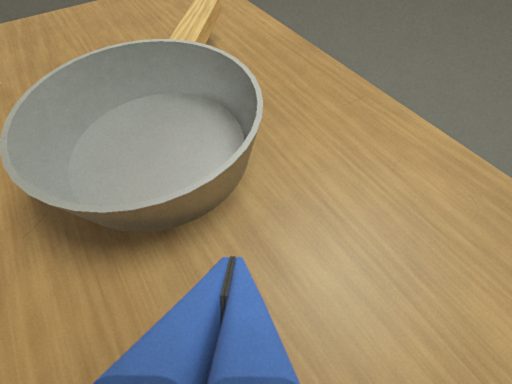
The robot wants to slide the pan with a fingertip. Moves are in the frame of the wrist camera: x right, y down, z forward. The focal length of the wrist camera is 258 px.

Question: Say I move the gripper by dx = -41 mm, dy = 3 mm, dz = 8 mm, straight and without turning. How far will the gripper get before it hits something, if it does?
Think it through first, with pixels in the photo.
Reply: Path of the gripper's tip: (232, 274) to (148, 275)
Height above the table: 35 mm to 26 mm
Nothing is in the way.
Answer: All the way
